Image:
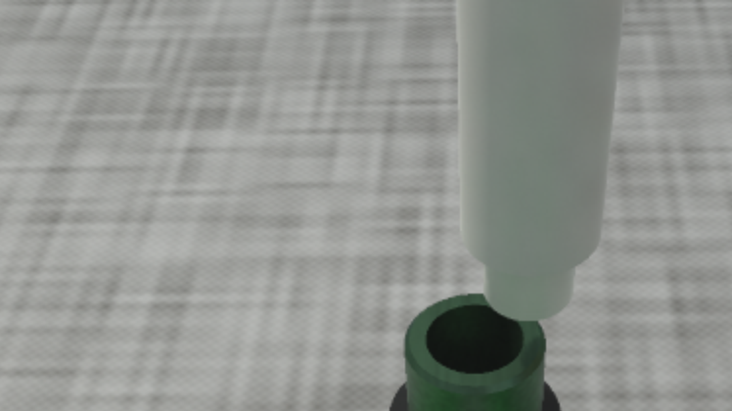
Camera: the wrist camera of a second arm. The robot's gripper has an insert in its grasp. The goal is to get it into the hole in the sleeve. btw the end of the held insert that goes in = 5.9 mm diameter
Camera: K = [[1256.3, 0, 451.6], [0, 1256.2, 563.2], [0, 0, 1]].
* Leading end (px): (528, 291)
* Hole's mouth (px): (474, 338)
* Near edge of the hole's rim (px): (473, 374)
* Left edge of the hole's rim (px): (425, 337)
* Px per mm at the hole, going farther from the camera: 10.3
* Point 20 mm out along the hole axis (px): (474, 75)
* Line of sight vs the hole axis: 46°
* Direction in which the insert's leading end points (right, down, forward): [0.02, 0.59, 0.81]
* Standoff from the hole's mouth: 4 mm
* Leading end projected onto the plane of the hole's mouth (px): (526, 341)
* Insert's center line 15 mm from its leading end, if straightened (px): (536, 86)
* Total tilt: 0°
